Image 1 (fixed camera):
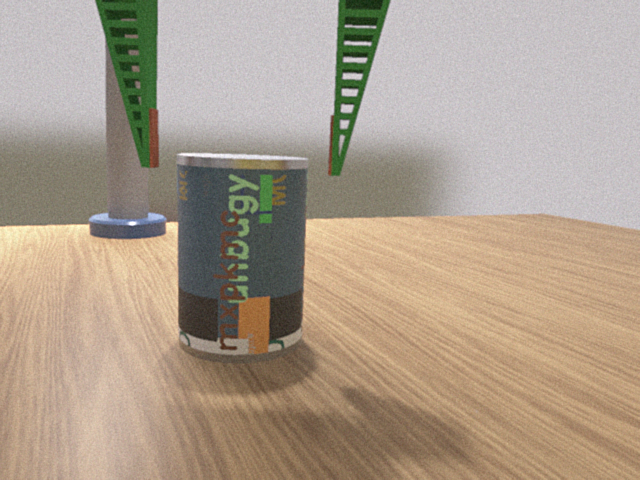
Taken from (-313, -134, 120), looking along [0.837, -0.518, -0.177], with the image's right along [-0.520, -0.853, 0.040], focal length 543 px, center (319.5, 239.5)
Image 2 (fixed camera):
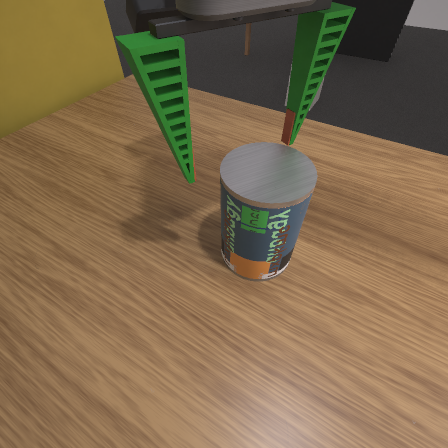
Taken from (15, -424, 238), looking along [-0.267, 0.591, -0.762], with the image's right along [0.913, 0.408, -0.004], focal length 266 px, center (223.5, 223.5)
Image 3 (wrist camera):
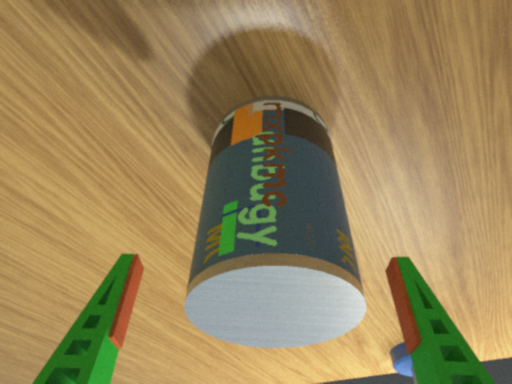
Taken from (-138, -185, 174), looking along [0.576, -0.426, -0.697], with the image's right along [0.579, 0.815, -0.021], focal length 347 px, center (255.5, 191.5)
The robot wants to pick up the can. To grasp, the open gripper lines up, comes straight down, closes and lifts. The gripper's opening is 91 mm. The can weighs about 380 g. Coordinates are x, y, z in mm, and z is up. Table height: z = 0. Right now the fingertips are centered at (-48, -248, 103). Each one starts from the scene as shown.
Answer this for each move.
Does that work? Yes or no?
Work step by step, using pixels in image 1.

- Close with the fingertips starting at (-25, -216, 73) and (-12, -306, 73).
Open fingertips: (169, 224) and (303, 215)
Their height above the table: 73 mm
Way in: clear.
The fingers overlap it by 37 mm from their tips.
Width at the pads: 73 mm
Once gripped, the pads press on it head-on.
Weight: about 380 g
Center of mass: (242, 250), 3 mm horizontally from the middle of where it's gripped
The pads can hold that.
Answer: Yes

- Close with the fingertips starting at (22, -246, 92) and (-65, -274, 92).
Open fingertips: (194, 182) and (299, 195)
Their height above the table: 92 mm
Way in: clear.
The fingers overlap it by 18 mm from their tips.
Width at the pads: 73 mm
Once gripped, the pads press on it head-on.
Weight: about 380 g
Center of mass: (242, 250), 1 mm horizontally from the middle of where it's gripped
The pads can hold that.
Answer: Yes

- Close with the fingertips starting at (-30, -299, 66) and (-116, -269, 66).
Open fingertips: (305, 231) and (344, 264)
Their height above the table: 66 mm
Way in: a finger hits the can at (304, 159).
Answer: No

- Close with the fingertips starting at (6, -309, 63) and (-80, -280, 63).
Open fingertips: (293, 226) and (323, 254)
Their height above the table: 63 mm
Way in: clear.
The fingers overlap it by 47 mm from their tips.
They meet a corner or a slope.
That's too steep for friction to hold.
Answer: No

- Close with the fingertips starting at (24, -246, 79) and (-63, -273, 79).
Open fingertips: (192, 201) and (295, 218)
Their height above the table: 79 mm
Way in: clear.
The fingers overlap it by 31 mm from their tips.
Width at the pads: 73 mm
Once gripped, the pads press on it head-on.
Weight: about 380 g
Center of mass: (242, 250), 1 mm horizontally from the middle of where it's gripped
The pads can hold that.
Answer: Yes
